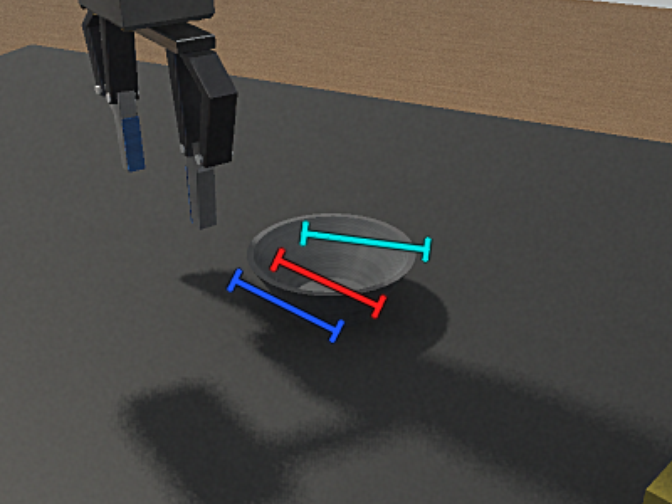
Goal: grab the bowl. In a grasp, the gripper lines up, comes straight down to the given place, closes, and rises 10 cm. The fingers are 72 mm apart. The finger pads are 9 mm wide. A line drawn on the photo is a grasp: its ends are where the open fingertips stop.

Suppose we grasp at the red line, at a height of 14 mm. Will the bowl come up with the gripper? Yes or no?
No
